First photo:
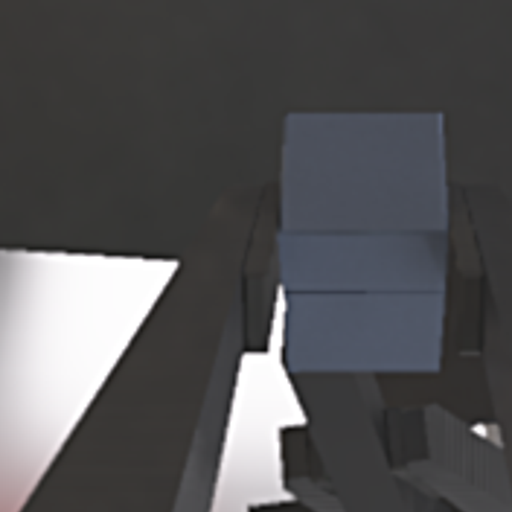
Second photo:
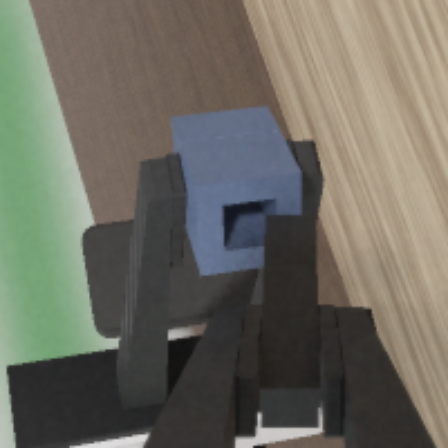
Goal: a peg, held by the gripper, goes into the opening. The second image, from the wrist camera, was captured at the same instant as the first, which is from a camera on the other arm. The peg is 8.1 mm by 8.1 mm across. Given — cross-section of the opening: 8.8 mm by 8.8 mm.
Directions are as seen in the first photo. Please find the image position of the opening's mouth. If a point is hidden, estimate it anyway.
(363, 310)
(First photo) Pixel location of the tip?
(313, 330)
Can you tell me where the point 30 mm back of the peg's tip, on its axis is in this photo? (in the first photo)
(372, 477)
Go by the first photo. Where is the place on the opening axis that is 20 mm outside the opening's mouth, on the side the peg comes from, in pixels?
(363, 402)
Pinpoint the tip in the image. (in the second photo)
(290, 234)
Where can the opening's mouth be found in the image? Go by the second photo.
(250, 225)
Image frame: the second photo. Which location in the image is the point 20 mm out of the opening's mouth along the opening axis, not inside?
(278, 295)
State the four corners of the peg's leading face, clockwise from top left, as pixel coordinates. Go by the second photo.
(265, 214), (316, 214), (315, 253), (266, 252)
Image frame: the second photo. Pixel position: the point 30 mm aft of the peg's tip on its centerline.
(290, 369)
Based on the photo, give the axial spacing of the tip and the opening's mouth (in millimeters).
2.9 mm
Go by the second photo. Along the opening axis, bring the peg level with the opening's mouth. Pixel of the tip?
(286, 224)
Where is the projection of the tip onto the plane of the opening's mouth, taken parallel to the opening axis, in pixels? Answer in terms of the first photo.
(312, 316)
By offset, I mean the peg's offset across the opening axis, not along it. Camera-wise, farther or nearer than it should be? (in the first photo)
Nearer
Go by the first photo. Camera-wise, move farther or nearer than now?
Farther
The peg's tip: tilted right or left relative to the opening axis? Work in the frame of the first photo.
left
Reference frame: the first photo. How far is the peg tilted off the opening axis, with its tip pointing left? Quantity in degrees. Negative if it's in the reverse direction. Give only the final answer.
+14
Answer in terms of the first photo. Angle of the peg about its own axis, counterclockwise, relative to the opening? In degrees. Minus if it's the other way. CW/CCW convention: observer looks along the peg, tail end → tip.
0
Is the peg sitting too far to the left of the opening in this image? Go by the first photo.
Yes
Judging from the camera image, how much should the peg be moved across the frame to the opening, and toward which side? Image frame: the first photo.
6.1 mm toward the right
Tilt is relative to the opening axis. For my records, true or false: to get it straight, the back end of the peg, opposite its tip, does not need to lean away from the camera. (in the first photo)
False
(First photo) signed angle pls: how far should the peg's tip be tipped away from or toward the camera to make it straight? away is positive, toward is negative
-7°
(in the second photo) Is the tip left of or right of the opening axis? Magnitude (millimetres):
right, 5.5 mm
